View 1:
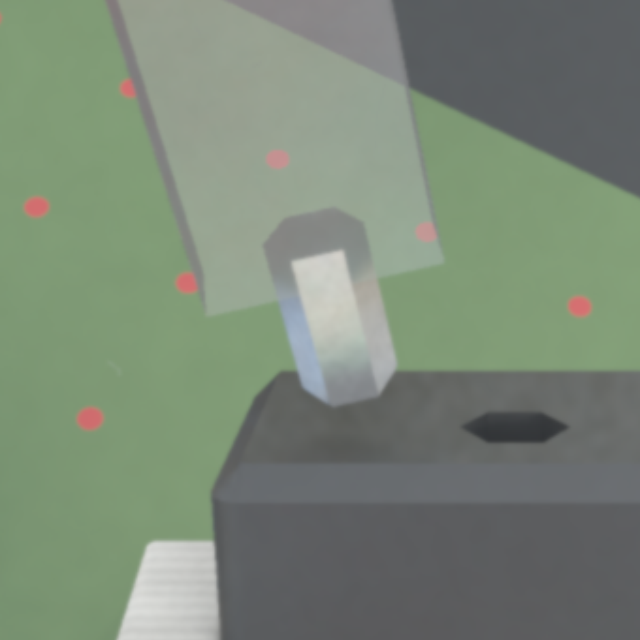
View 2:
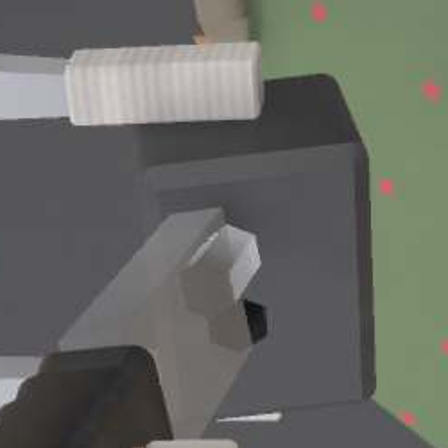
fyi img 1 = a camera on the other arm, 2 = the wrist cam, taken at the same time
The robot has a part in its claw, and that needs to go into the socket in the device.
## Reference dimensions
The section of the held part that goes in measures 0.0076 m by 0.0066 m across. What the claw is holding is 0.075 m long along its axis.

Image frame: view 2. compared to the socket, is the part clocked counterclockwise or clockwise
counterclockwise
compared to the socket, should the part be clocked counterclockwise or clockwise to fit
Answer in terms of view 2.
clockwise
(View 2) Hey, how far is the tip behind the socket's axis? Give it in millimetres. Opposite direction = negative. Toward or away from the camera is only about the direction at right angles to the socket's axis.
-12.9
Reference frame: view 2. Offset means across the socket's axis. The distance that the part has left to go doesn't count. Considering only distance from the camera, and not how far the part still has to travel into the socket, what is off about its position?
It is too close to the camera
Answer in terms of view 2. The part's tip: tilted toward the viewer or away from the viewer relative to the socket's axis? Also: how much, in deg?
away, 11°
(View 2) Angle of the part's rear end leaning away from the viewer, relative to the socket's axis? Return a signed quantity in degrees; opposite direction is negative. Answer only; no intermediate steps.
-11
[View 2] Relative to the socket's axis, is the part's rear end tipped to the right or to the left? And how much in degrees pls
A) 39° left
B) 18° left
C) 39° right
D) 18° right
B
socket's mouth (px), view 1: (515, 426)
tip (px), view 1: (350, 379)
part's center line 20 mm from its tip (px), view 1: (292, 154)
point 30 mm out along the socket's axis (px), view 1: (517, 38)
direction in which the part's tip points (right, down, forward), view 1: [0.15, 0.76, 0.63]
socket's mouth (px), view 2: (237, 324)
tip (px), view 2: (233, 251)
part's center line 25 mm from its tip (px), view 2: (178, 328)
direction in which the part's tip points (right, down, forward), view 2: [0.32, -0.39, 0.86]
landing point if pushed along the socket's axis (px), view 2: (230, 237)
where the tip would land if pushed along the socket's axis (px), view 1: (352, 427)
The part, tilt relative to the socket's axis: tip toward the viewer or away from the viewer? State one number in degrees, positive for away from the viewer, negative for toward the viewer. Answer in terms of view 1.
19
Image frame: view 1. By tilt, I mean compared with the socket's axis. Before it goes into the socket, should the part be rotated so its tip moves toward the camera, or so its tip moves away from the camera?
It should be rotated so its tip moves toward the camera.
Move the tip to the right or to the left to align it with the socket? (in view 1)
right
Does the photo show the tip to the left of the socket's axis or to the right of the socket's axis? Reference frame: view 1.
left
